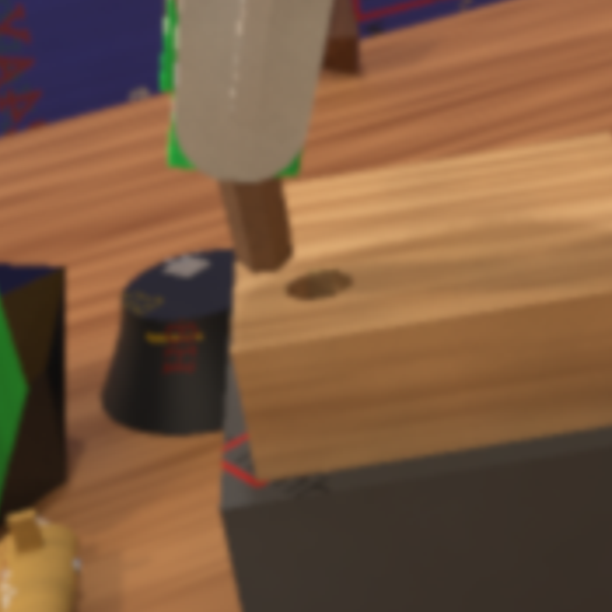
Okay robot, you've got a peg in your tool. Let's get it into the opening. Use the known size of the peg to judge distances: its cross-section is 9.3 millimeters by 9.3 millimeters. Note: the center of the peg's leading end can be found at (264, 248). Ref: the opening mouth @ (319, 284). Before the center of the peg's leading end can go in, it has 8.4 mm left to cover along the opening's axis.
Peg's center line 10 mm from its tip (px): (257, 215)
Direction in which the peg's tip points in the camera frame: [0.05, 0.59, 0.80]
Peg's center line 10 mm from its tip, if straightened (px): (254, 192)
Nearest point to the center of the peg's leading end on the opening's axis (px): (310, 238)
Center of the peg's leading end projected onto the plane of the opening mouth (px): (273, 294)

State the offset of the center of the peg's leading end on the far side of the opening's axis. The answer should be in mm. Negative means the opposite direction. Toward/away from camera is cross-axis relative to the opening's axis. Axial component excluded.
-0.5

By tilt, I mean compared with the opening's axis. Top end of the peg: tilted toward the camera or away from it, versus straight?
Toward

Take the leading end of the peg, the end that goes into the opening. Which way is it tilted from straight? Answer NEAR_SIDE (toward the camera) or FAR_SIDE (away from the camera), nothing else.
FAR_SIDE
